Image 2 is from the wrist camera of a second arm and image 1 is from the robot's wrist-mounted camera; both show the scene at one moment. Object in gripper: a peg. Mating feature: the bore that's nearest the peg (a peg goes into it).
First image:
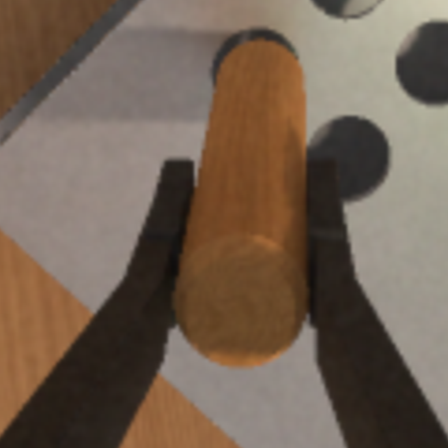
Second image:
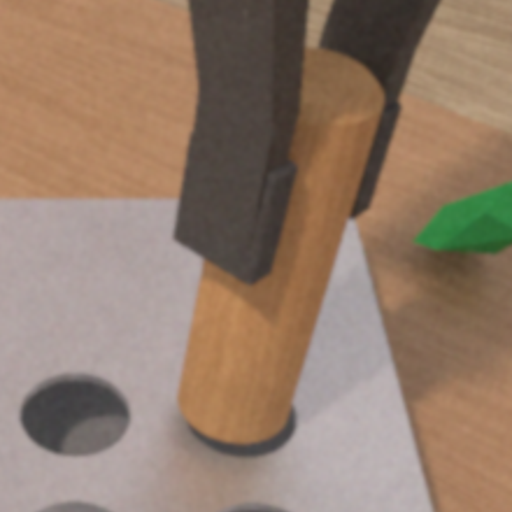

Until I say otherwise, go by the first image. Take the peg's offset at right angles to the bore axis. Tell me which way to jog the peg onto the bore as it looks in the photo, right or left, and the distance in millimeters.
Left, 1.1 millimeters

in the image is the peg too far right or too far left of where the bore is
too far right

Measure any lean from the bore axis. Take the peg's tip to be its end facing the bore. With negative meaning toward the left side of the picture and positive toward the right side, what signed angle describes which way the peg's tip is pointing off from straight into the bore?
+5°

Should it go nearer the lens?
Yes
